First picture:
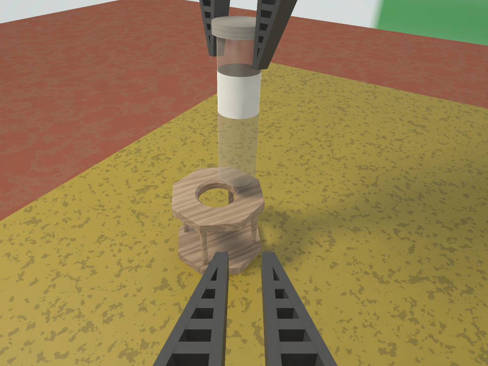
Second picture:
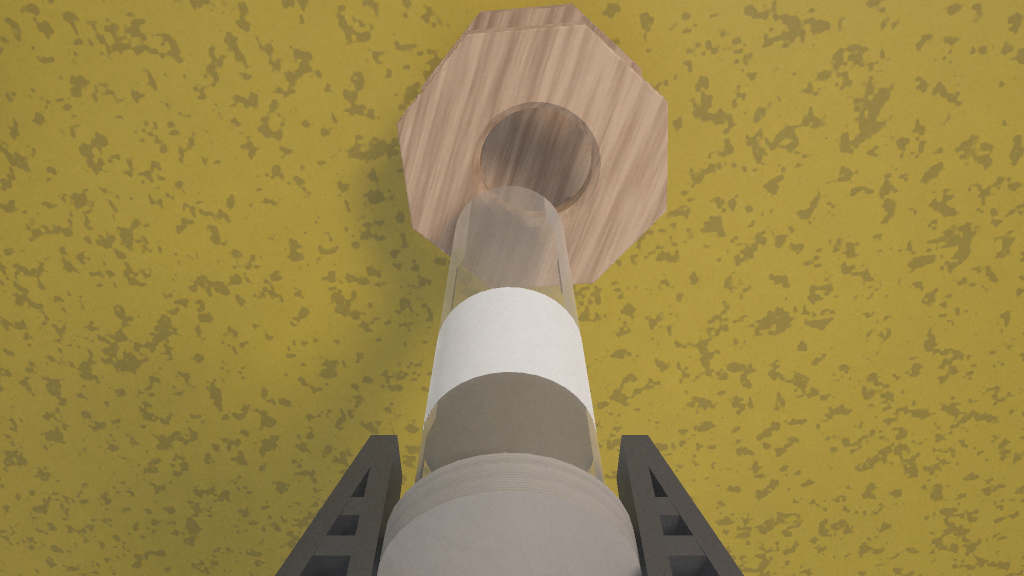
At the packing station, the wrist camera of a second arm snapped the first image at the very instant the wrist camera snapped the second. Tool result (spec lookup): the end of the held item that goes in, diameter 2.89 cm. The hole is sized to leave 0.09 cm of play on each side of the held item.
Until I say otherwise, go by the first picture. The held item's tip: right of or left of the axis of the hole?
Right
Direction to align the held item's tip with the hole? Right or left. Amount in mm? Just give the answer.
Left, 16.1 mm
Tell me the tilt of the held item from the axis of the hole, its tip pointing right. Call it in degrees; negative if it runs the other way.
-1
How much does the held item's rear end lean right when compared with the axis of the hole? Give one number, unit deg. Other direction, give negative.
+1
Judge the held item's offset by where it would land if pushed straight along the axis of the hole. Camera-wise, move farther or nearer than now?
Nearer
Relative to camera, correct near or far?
Near
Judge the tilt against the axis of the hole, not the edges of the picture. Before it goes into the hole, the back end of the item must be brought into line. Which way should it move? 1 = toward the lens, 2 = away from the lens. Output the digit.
1
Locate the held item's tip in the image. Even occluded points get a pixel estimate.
[236, 176]
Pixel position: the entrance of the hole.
[216, 192]
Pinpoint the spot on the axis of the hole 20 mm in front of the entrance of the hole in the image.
[216, 172]
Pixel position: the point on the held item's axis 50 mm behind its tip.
[238, 118]
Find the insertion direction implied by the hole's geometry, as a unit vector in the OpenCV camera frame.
[-0.02, 0.79, 0.61]
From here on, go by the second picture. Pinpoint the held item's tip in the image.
[509, 235]
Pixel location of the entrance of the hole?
[536, 166]
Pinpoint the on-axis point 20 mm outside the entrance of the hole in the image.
[536, 190]
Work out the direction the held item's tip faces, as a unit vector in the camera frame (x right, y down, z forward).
[0.00, -0.47, 0.88]
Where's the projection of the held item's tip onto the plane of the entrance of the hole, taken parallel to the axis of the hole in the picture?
[510, 221]
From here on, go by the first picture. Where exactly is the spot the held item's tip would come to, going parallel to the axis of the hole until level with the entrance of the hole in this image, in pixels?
[236, 187]
